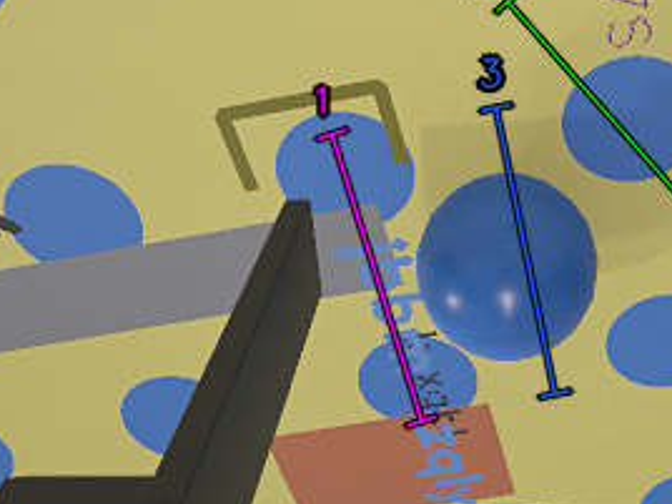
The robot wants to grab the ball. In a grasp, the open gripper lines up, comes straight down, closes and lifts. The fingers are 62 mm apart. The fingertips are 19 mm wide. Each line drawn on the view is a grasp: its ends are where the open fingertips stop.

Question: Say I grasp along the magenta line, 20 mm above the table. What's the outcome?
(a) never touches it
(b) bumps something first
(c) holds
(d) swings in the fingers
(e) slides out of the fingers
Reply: e
